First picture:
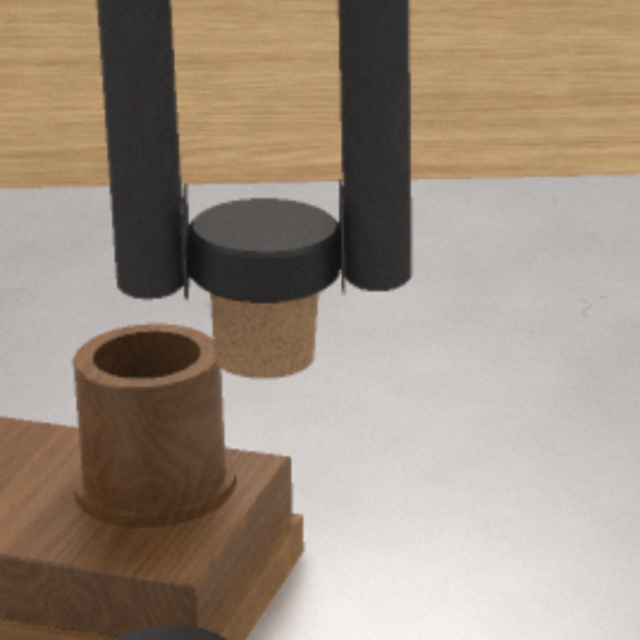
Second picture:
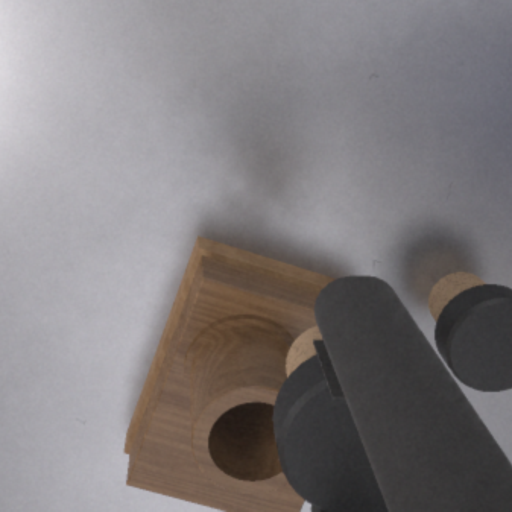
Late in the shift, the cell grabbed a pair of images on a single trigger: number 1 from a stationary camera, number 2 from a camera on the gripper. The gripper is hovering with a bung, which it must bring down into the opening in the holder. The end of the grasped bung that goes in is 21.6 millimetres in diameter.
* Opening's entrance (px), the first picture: [147, 354]
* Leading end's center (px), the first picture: [264, 357]
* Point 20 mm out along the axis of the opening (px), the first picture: [141, 268]
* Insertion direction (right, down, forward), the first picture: [-0.02, 0.92, 0.39]
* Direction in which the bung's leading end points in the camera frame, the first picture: [-0.06, 0.93, 0.37]
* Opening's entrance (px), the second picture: [253, 442]
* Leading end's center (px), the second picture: [330, 364]
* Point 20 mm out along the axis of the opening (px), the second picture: [263, 505]
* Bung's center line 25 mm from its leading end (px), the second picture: [356, 434]
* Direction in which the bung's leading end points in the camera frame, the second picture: [-0.01, -0.20, 0.98]
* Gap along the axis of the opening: 7 mm
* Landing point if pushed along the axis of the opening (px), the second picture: [324, 348]
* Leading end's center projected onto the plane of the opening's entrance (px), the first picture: [265, 386]

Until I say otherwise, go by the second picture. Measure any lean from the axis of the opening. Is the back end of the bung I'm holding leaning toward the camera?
Yes.

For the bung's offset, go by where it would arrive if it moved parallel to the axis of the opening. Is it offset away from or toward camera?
Toward

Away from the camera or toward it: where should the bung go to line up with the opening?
Away from it

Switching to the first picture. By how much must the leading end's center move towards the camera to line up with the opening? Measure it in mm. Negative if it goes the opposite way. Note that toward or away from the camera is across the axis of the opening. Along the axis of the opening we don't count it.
-18
